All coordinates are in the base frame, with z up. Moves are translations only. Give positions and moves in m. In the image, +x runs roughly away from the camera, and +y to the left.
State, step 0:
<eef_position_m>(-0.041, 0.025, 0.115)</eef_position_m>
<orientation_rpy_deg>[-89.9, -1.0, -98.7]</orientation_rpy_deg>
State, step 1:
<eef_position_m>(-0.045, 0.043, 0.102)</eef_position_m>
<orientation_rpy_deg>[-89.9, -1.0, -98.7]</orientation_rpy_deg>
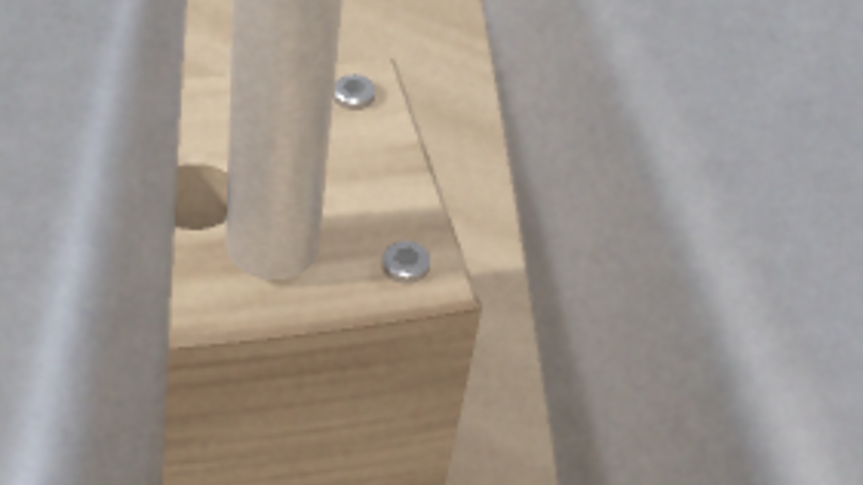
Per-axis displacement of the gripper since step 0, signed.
(-0.004, 0.018, -0.013)

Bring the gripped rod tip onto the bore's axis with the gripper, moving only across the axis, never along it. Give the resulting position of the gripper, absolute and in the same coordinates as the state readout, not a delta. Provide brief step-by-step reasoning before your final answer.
Now at (-0.045, 0.043, 0.102)
Move by (0.008, 0.006, 0.000)
x: -0.045 + 0.008 = -0.037
y: 0.043 + 0.006 = 0.049
z: 0.102 + 0.000 = 0.102
Answer: (-0.037, 0.049, 0.102)
